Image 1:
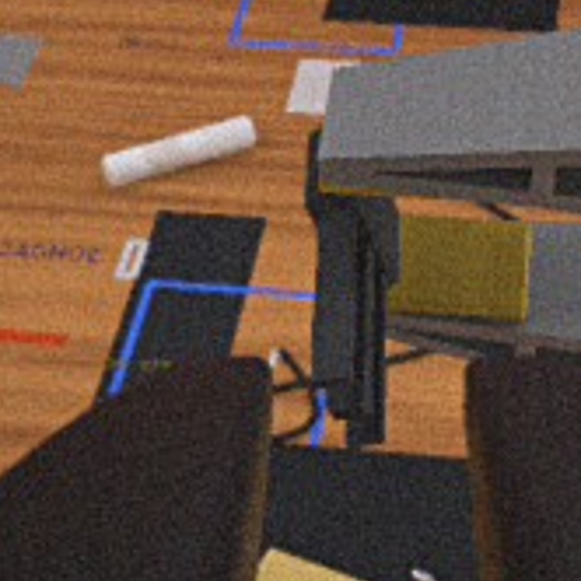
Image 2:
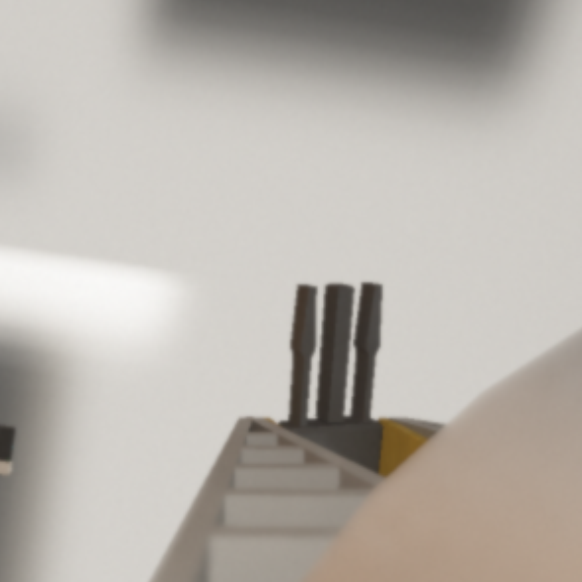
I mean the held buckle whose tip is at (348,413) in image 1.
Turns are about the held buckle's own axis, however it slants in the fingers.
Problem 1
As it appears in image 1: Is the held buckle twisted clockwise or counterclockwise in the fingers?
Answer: Counterclockwise
